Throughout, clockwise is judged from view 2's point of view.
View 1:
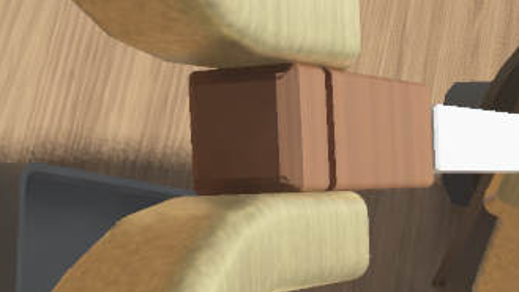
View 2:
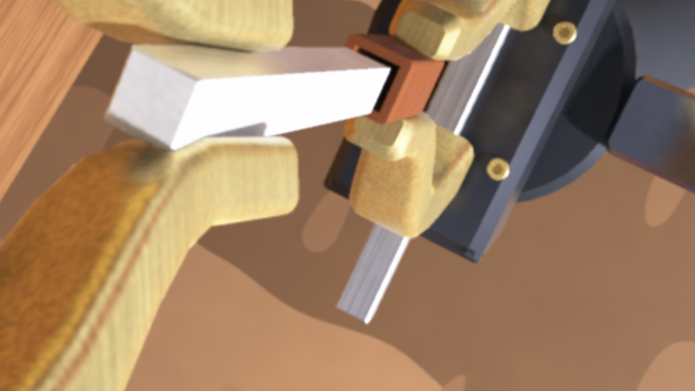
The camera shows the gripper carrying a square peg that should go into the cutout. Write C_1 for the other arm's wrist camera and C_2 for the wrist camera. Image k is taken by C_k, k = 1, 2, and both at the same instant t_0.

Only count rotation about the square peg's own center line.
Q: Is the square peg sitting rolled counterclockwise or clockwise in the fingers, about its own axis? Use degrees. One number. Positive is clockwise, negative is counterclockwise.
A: 28
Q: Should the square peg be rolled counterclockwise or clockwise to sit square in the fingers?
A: Counterclockwise
